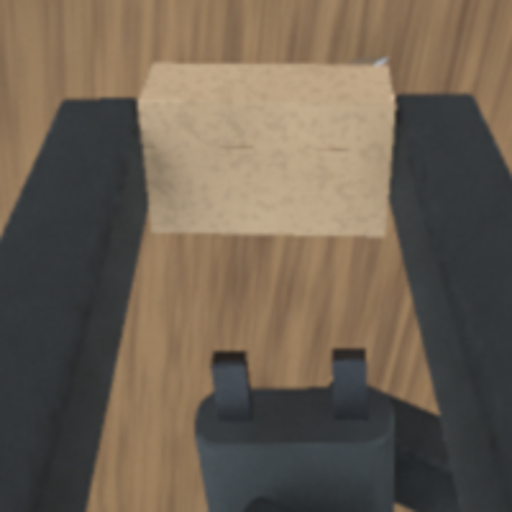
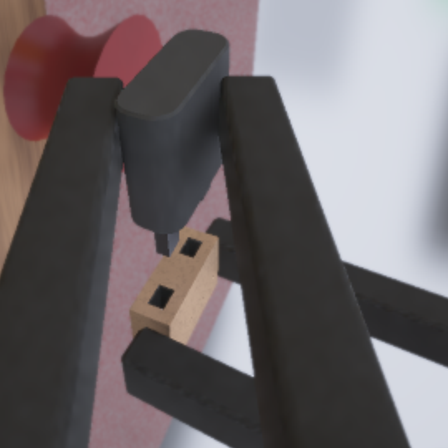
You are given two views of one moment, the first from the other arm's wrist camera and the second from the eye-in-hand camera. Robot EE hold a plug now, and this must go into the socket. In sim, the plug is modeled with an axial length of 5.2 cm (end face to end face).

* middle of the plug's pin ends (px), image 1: [288, 355]
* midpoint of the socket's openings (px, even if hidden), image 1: [269, 210]
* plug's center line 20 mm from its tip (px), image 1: [294, 431]
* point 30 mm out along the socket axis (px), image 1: [271, 341]
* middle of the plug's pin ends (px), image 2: [185, 219]
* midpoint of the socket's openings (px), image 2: [176, 270]
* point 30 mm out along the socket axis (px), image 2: [173, 203]
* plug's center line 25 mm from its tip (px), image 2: [181, 154]
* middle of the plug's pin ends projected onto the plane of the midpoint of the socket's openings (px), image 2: [186, 283]
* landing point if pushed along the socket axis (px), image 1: [288, 228]

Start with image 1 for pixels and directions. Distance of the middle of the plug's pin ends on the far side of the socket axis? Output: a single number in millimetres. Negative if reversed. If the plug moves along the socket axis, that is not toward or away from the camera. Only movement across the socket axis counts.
-5.3

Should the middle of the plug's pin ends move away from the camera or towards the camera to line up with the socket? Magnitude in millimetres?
away, 5.3 mm

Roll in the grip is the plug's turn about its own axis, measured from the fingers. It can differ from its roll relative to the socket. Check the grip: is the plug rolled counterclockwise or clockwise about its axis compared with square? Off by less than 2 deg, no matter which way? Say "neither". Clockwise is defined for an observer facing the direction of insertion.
clockwise

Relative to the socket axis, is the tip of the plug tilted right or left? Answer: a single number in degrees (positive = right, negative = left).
-4

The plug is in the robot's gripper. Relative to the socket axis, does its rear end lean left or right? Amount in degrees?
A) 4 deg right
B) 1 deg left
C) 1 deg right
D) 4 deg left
A

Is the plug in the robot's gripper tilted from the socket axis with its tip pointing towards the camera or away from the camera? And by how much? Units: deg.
away, 1 deg

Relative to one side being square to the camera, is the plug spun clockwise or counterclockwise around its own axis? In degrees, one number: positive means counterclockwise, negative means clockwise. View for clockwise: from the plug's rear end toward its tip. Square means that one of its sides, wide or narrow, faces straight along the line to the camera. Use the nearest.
5
